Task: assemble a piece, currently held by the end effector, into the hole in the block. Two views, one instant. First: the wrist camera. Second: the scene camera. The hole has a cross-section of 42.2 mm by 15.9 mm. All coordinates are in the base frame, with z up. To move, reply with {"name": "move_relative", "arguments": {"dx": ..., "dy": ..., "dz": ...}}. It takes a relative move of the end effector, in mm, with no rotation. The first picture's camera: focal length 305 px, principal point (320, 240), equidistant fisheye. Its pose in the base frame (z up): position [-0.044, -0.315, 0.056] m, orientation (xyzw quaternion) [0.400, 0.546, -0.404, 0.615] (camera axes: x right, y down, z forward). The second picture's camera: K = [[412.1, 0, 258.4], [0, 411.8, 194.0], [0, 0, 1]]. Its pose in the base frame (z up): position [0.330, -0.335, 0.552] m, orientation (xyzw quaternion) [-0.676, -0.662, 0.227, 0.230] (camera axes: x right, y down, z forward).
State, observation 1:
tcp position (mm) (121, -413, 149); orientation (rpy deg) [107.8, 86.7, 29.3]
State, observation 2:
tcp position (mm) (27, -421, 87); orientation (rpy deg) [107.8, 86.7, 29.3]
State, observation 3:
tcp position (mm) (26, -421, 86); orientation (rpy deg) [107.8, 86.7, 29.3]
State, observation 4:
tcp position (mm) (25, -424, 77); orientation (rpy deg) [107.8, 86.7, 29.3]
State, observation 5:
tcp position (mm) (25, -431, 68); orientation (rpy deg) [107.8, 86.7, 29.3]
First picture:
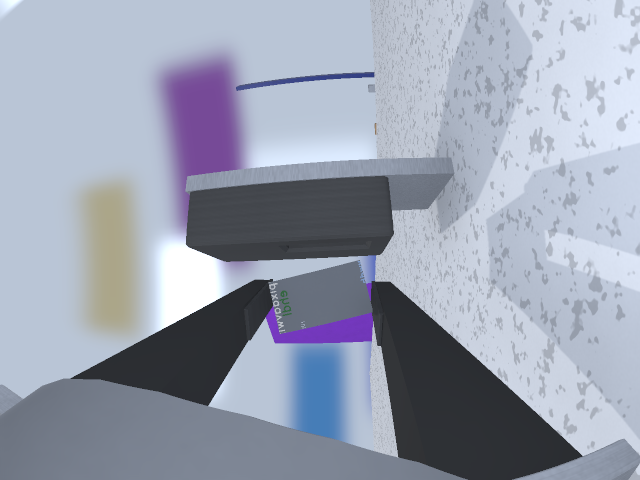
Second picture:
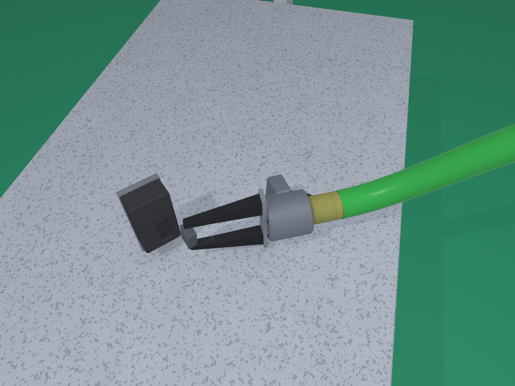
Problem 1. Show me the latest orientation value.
[107.8, 86.7, 29.3]

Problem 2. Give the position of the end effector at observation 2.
(27, -421, 87)

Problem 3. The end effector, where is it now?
(25, -431, 68)
